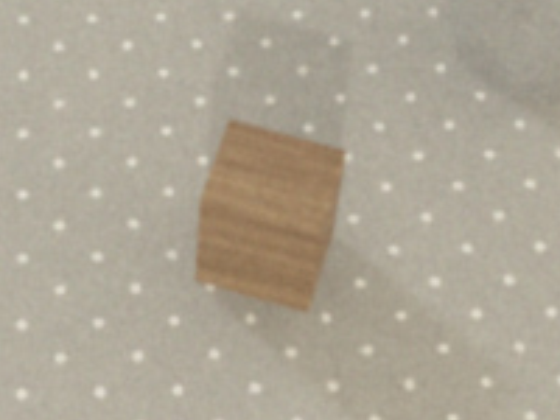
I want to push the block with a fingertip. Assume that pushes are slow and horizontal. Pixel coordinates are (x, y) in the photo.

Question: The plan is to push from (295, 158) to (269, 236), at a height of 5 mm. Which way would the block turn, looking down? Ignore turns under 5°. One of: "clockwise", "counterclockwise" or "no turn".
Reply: no turn
